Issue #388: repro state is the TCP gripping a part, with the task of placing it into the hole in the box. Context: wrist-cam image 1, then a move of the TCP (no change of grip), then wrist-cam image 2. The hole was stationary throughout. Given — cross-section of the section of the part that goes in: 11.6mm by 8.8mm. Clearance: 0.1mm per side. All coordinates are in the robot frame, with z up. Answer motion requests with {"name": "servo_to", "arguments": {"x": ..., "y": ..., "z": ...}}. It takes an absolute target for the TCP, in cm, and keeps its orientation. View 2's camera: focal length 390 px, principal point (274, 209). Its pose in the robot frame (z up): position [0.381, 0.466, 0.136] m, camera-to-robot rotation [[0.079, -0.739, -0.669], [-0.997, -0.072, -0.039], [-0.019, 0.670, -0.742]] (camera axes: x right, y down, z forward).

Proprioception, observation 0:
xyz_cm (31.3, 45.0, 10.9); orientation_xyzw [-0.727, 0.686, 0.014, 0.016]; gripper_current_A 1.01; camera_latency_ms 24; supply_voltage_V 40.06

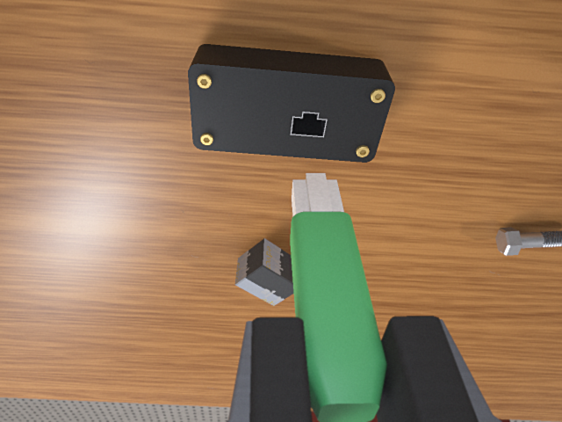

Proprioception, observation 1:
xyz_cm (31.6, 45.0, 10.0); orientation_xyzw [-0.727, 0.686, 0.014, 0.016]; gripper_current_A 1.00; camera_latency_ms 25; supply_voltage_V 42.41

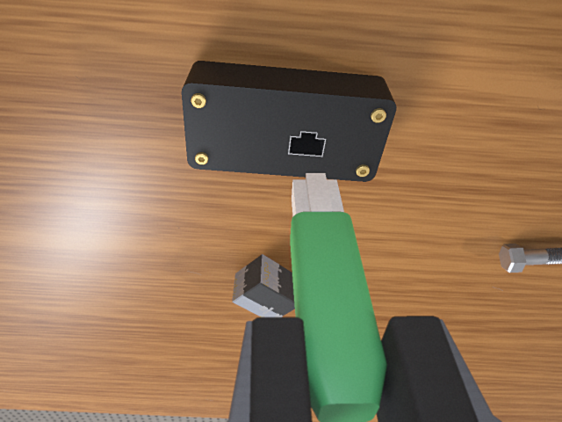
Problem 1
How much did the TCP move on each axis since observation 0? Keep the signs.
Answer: (0.3, 0.0, -0.9)

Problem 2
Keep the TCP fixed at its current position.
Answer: {"name": "servo_to", "arguments": {"x": 31.6, "y": 45.0, "z": 10.0}}
